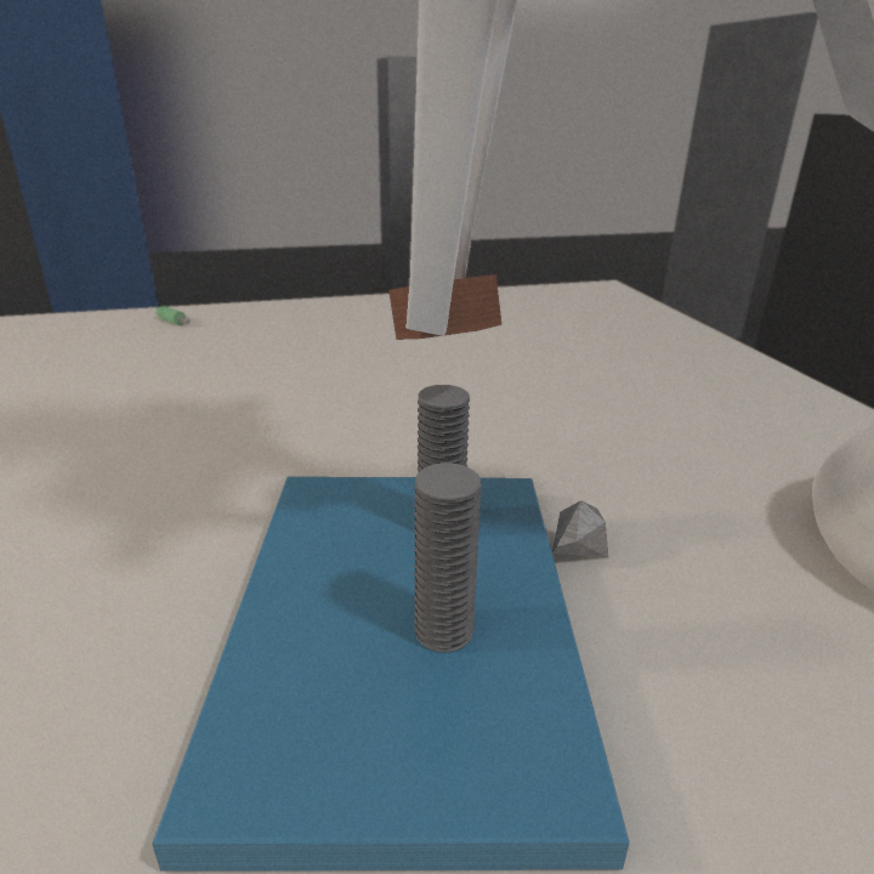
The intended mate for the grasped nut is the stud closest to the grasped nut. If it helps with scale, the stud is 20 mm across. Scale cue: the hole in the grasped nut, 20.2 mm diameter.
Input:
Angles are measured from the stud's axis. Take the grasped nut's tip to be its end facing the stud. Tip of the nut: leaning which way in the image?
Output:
Right

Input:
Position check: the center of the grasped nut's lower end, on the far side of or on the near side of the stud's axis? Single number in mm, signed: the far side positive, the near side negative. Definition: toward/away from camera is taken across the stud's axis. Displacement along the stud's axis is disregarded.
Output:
-5.6

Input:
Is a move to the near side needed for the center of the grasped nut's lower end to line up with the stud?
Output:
no

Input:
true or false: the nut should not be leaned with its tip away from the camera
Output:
false

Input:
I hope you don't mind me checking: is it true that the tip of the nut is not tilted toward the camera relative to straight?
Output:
No
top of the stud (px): (443, 394)
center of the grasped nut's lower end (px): (448, 332)
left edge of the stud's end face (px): (419, 393)
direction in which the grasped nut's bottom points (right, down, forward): [0.14, 0.97, 0.20]
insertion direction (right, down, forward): [-0.01, 0.89, 0.46]
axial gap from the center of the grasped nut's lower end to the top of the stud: 25.8 mm
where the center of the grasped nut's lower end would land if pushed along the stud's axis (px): (447, 400)
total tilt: 18 deg
